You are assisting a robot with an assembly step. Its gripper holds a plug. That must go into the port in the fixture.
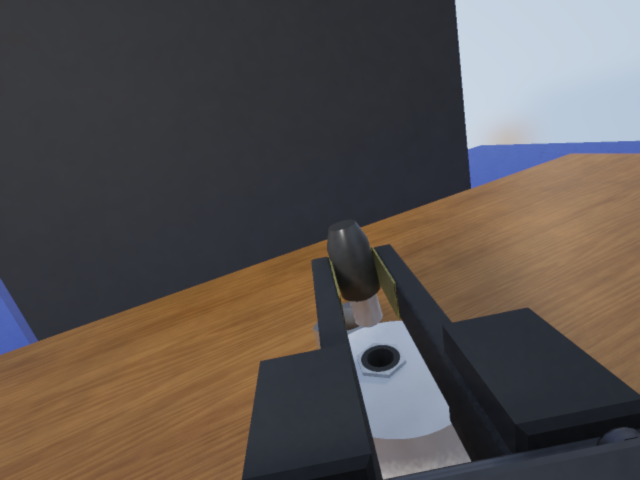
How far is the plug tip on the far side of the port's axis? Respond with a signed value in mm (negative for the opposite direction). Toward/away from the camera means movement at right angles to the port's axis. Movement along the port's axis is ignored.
-3.7
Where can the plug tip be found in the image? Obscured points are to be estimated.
[369, 321]
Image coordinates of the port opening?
[380, 357]
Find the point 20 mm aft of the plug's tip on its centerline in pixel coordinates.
[356, 275]
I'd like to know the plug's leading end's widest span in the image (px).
19 px
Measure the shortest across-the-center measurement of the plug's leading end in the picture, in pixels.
11 px
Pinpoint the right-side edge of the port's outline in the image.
[393, 355]
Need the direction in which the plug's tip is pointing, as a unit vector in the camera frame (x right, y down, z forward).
[0.29, 0.90, 0.32]
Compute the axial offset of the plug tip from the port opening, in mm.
20.4 mm
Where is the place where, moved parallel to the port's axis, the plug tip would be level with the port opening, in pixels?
[378, 364]
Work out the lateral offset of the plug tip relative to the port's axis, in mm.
3.9 mm
